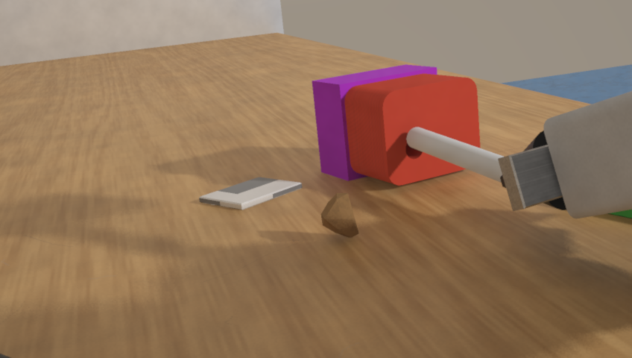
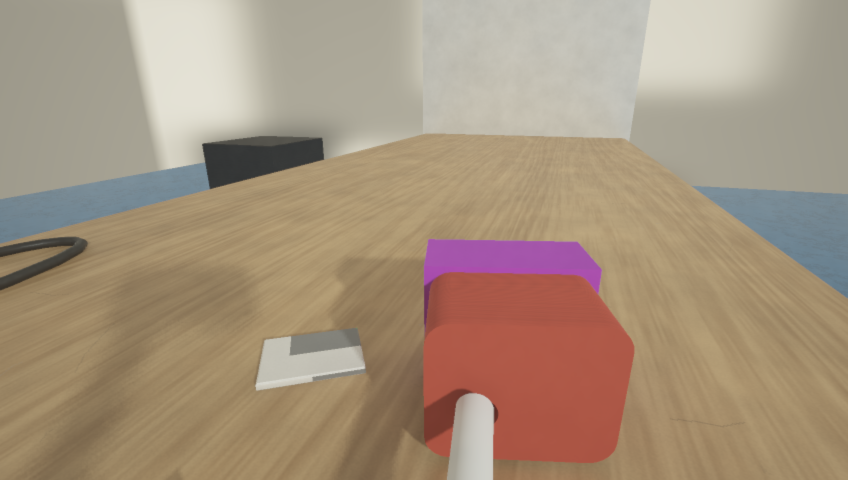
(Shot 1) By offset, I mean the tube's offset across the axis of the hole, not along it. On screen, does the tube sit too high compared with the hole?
Yes

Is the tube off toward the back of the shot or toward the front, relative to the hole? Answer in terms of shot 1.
Toward the front

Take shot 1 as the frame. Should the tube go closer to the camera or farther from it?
Farther

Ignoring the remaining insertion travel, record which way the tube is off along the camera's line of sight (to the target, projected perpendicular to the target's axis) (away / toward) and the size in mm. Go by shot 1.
Toward, 4.1 mm

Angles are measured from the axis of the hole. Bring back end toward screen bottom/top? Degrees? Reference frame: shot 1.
Toward screen top, 4°

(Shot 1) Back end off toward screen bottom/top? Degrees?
Toward screen bottom, 4°

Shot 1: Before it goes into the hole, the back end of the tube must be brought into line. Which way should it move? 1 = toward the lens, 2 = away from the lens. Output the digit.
2

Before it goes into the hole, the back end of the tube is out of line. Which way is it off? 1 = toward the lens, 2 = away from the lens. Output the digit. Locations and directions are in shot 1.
1
